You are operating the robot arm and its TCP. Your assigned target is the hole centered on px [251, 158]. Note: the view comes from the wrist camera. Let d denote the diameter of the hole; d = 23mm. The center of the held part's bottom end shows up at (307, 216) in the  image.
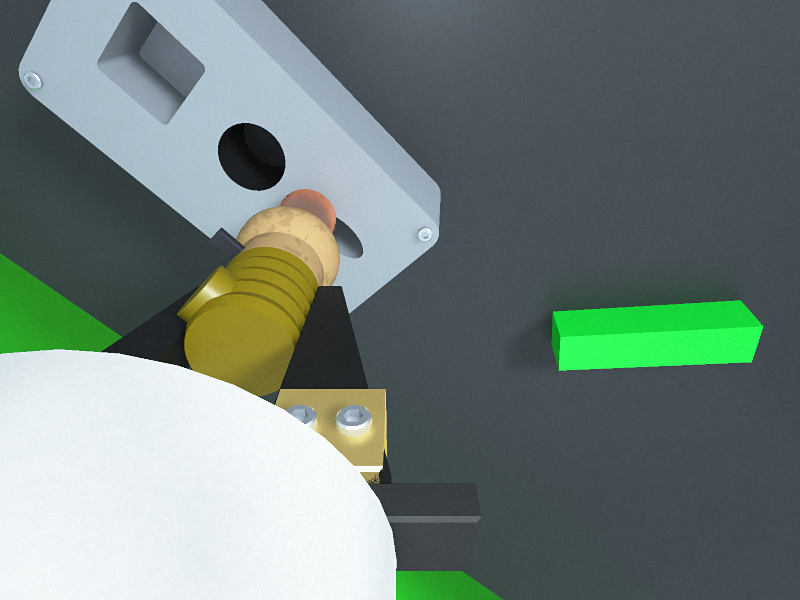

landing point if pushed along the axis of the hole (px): (309, 214)
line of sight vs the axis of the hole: 27 degrees
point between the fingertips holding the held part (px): (271, 293)
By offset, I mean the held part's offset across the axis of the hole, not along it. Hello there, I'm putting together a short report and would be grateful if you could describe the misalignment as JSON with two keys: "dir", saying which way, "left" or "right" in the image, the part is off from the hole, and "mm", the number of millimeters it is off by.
{"dir": "right", "mm": 18}
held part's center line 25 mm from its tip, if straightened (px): (288, 249)
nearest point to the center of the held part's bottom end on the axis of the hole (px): (249, 160)
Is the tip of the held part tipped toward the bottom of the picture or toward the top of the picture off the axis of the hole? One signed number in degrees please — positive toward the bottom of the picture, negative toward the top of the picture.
5
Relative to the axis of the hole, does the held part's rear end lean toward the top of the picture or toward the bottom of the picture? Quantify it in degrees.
up, 5 degrees
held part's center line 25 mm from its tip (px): (294, 243)
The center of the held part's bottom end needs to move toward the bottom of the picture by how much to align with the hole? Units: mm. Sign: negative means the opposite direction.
-20
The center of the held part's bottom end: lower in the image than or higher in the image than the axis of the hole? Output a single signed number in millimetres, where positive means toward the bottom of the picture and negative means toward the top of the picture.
20
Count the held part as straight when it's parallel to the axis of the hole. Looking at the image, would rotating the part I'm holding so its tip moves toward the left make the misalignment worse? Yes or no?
Yes
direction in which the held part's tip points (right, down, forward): [0.00, -0.48, 0.88]
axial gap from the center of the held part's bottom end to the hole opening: 2 mm
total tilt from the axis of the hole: 7 degrees
